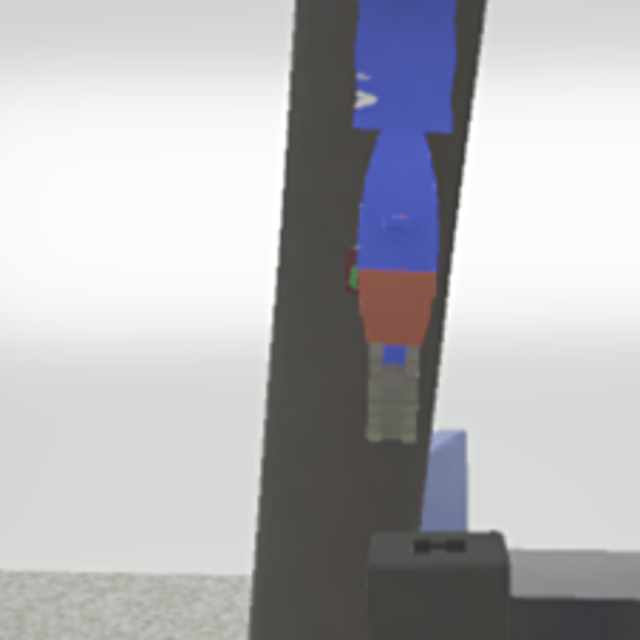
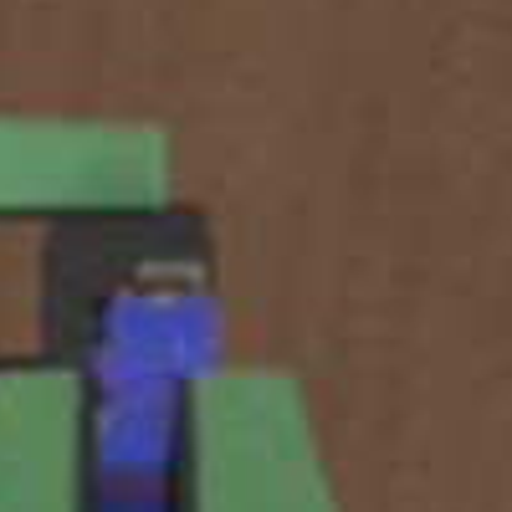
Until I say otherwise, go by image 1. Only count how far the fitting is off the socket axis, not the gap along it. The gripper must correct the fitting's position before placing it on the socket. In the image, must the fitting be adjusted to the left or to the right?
To the right

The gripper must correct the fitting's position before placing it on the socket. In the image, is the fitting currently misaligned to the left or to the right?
To the left

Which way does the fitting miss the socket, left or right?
left

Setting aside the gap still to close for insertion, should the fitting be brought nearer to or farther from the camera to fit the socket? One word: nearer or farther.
nearer

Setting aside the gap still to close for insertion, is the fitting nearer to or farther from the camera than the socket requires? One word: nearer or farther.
farther

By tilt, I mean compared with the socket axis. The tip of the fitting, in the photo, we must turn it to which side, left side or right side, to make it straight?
right

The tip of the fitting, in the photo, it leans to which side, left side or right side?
left

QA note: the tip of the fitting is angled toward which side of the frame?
Left

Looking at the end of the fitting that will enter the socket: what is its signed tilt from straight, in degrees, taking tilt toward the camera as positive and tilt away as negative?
-3°

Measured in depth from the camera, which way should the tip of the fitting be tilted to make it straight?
Toward the camera

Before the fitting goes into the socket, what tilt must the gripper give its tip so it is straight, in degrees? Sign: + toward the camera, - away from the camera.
+3°
